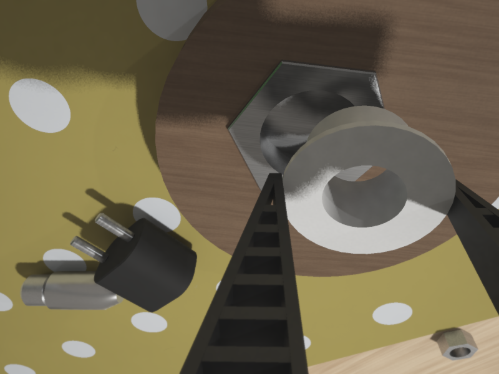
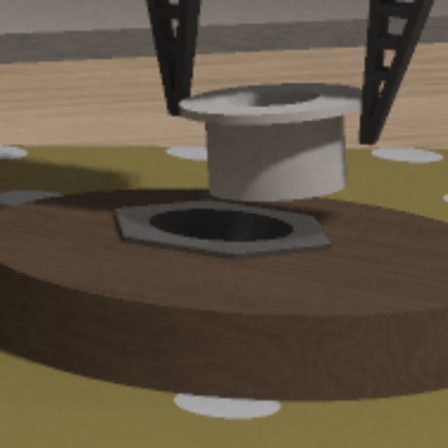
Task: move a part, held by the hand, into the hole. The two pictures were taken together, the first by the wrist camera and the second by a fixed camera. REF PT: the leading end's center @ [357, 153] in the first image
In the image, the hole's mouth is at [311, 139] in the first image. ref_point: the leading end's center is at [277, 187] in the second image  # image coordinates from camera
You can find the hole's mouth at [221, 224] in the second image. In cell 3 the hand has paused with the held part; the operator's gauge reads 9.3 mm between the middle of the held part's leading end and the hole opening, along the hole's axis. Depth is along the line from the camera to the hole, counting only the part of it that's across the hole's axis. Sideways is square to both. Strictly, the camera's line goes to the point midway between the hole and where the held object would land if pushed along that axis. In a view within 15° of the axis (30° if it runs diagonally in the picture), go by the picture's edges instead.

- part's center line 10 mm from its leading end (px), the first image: [360, 175]
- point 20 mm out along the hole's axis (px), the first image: [319, 179]
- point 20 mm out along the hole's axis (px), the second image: [227, 131]
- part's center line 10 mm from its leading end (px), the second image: [275, 140]
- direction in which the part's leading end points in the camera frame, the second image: [0.06, 0.94, 0.33]
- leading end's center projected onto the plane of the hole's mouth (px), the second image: [274, 230]
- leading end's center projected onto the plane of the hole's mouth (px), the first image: [351, 136]
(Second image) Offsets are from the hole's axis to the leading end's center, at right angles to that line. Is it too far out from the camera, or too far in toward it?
Too far in toward the camera, 2 mm.
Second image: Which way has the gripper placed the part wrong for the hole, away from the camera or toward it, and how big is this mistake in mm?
Toward the camera, 2 mm.
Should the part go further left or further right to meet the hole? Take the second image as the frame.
left
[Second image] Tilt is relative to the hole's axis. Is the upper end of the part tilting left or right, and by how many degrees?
Left, 7 degrees
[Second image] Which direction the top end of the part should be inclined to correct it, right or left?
It should be inclined to the right.
